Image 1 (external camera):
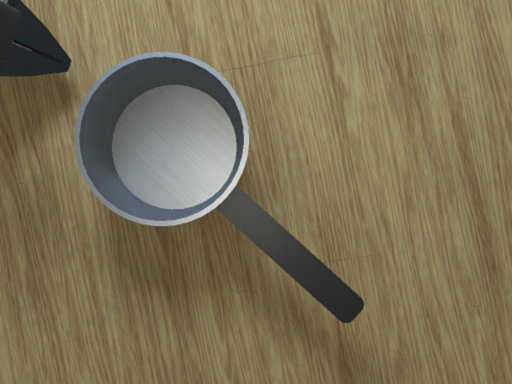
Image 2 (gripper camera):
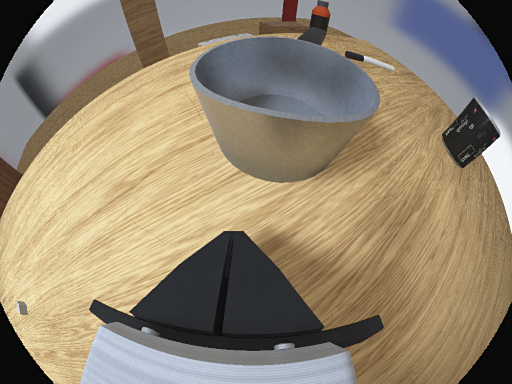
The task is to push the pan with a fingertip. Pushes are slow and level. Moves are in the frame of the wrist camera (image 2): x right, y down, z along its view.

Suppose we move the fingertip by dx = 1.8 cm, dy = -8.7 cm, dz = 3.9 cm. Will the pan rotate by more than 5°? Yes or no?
Yes
